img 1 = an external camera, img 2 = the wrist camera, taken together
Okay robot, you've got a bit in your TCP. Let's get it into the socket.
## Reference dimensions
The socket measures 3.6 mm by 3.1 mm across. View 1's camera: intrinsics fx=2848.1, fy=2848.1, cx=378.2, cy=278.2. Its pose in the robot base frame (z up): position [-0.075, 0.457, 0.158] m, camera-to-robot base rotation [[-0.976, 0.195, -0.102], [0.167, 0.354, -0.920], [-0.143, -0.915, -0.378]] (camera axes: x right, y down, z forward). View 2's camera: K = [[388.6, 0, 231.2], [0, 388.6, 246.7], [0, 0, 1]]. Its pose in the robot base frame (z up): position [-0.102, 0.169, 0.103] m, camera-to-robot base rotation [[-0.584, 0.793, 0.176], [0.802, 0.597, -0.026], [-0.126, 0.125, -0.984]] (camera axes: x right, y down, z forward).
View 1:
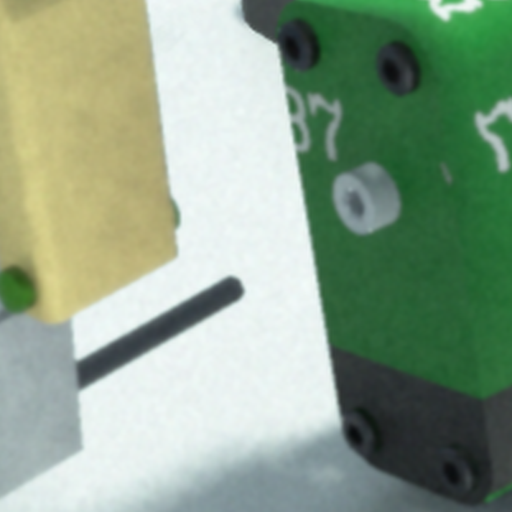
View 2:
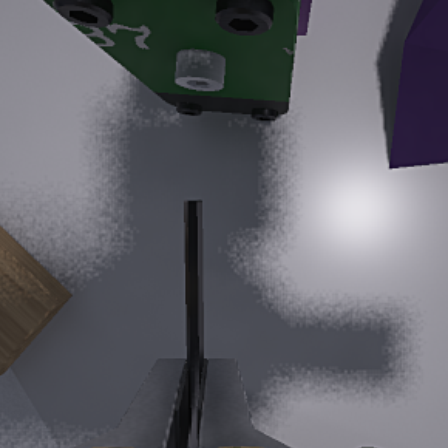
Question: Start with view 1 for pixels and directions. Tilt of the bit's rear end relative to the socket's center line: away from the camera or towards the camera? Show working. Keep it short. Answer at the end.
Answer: Tip at [237, 286]
20 mm back along its center line: [105, 360]
If it were straight, that would be at [94, 349]
The difference has a component of 5.4 px towards the camera
At about 4.29 px/mm, that's 5.4 / 4.29 = 1.3 mm
Its rear end leans asin(1.3 / 20) = 4° that way, so its tip points away from the camera
=> towards
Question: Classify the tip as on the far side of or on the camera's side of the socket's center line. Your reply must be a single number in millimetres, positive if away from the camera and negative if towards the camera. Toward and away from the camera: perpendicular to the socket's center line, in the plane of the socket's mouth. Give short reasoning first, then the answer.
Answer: View 1: tip at [237, 286], socket at [353, 204]
View 2: tip at [193, 200], socket at [199, 84]
Let g be the gap along the axis, d the offset away from view 1's camera, and s the offset downward in view 1
s ≈ 3.3 mm
In view 1 it looks 15.8 mm out along the axis: 0.83 g + 0.56 d = 15.8
In view 2 it looks 0.6 mm across the axis (right is positive): -0.78 d + 0.62 s = 0.6
Solving: g = 17.8 mm, d = 1.9 mm
=> 1.9
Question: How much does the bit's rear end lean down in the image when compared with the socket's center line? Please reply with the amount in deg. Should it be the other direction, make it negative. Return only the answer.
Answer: 5
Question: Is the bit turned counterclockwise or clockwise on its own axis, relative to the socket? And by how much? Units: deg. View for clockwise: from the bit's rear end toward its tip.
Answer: 8° clockwise
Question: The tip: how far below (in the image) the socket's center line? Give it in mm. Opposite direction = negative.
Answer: 3.3
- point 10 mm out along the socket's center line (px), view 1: [287, 233]
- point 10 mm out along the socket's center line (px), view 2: [193, 150]
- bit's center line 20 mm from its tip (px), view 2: [194, 312]
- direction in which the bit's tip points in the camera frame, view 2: [0.00, -0.99, -0.17]
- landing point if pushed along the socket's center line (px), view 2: [202, 90]
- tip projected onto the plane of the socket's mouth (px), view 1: [357, 233]
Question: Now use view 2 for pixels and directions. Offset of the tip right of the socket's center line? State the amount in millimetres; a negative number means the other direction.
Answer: 0.6
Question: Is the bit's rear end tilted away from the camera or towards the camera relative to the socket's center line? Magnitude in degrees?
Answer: 1° away
